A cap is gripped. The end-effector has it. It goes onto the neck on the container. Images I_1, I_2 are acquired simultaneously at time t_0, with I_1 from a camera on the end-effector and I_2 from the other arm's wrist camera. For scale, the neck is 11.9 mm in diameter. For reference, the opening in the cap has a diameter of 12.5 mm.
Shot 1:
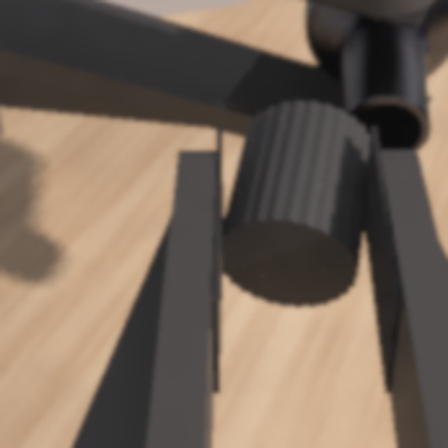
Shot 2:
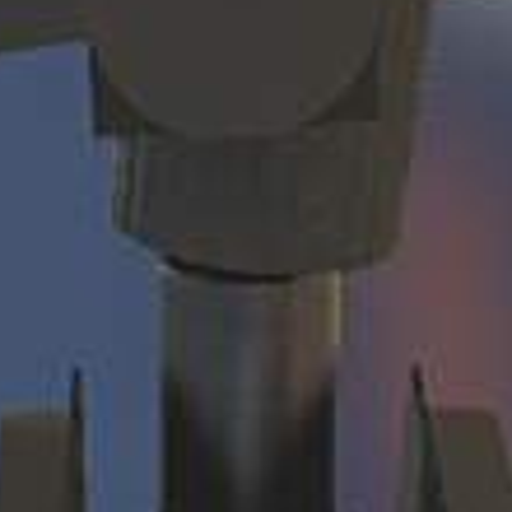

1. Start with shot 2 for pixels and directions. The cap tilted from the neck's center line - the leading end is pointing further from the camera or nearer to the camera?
further
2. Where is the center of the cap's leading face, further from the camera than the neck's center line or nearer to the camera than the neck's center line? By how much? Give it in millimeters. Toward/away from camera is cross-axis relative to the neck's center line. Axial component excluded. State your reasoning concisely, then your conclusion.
Shot 2: leading end at [253, 225], neck at [248, 260]
Shot 1: leading end at [309, 147], neck at [386, 131]
Let g be the gap along the axis, d the offset away from shot 2's camera, and s the offset to the right in shot 2
s ≈ 0.3 mm
In shot 2 it looks 2.0 mm out along the axis: 0.98 g + 0.22 d = 2.0
In shot 1 it looks -10.2 mm across the axis (right is positive): 0.99 d - 0.17 s = -10.2
Solving: g = 4.3 mm, d = -10.3 mm
Answer: nearer, 10.3 mm
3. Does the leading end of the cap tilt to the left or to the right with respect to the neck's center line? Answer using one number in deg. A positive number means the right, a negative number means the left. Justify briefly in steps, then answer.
Leading end at [253, 225]
10 mm back along its center line: [272, 57]
If it were straight, that would be at [255, 53]
The difference has a component of 17.2 px to the right
At about 17.55 px/mm, that's 17.2 / 17.55 = 1.0 mm
Its rear end leans asin(1.0 / 10) = 6° that way, so its leading end points to the left
Answer: -6
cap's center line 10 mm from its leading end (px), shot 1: [298, 205]
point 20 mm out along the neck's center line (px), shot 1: [391, 238]
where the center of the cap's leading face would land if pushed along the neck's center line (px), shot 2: [252, 297]
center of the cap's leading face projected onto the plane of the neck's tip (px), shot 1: [309, 126]
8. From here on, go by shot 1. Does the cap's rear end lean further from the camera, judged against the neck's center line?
yes
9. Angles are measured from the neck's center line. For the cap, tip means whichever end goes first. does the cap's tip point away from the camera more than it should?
no
